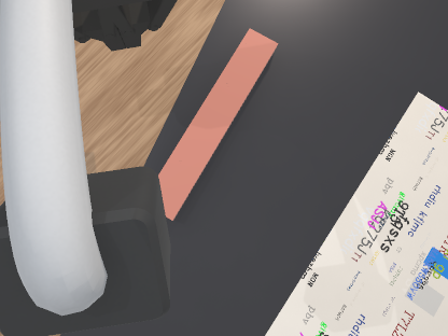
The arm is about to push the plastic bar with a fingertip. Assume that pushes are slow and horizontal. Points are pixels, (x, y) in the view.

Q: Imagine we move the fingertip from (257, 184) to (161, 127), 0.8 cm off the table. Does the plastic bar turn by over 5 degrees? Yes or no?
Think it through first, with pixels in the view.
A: In the view, it goes mostly left.
The center of mass is at (212, 121).
The push's line passes below the center of mass.
Pushing left, below the center of mass, turns it clockwise.
Answer: Yes
